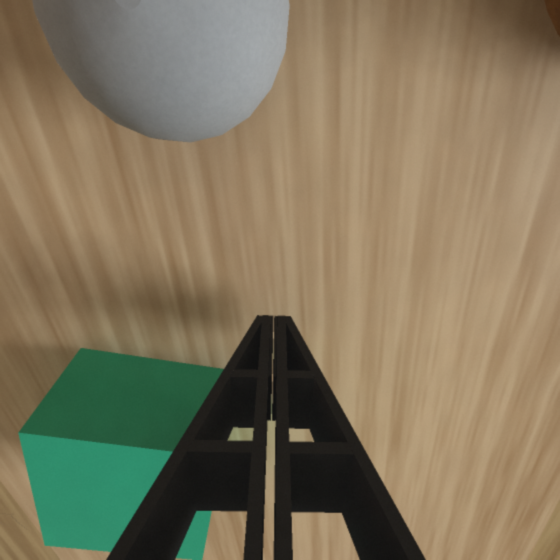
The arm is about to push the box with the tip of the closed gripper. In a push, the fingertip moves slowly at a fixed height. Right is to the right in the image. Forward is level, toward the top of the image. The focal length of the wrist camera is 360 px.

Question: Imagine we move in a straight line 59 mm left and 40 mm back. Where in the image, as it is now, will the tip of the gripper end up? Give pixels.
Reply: (111, 423)

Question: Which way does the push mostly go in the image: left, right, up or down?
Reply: left

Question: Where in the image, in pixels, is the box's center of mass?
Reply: (142, 455)

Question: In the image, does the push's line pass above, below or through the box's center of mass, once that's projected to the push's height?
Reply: Above it

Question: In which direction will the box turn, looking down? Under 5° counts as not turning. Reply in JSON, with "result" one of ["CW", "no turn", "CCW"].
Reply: {"result": "CCW"}

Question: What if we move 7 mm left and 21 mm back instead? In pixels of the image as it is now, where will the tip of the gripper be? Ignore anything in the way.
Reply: (254, 385)
